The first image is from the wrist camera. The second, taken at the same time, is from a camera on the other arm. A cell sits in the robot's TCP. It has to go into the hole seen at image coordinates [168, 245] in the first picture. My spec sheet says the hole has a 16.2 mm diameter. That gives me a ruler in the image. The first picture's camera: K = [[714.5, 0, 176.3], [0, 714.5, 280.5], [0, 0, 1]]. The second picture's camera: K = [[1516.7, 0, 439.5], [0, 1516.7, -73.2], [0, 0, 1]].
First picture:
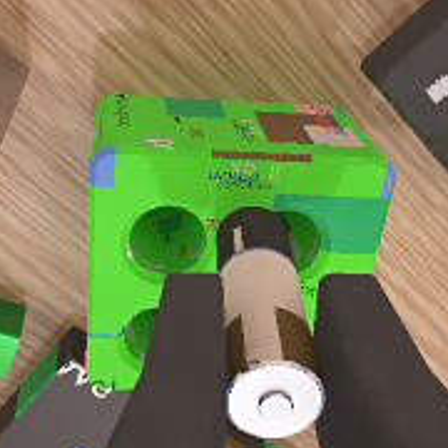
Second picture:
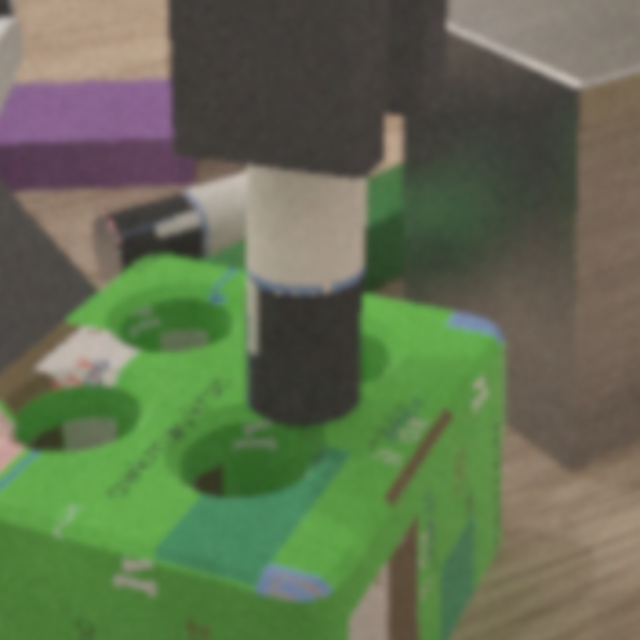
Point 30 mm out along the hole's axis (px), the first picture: [178, 330]
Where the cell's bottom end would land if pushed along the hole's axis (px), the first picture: [249, 231]
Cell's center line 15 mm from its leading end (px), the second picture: [305, 287]
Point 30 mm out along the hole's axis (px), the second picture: [326, 143]

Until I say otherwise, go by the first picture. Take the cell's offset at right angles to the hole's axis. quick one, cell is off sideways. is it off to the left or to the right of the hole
to the right

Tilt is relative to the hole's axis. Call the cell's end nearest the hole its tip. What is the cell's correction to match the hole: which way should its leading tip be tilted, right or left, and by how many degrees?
Left, 5 degrees

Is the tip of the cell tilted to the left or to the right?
The tip is tilted to the right.
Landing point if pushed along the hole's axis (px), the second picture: [304, 419]
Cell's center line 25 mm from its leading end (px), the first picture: [260, 305]
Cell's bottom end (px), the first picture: [251, 237]
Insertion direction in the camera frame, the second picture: [0.00, 0.96, 0.27]

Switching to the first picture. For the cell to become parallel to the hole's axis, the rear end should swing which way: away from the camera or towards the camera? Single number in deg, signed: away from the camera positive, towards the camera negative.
1
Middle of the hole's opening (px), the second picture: [331, 348]
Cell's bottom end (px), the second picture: [303, 400]
